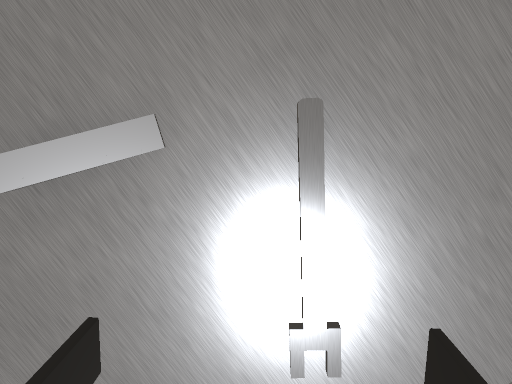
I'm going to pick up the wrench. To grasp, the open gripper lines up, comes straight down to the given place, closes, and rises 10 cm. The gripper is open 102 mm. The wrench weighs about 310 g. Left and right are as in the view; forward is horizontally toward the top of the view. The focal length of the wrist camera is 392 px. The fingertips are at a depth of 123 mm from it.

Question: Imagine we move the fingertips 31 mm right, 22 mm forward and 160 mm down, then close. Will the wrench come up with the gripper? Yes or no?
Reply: Yes

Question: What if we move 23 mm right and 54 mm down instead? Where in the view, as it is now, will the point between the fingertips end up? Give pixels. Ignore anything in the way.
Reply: (315, 284)
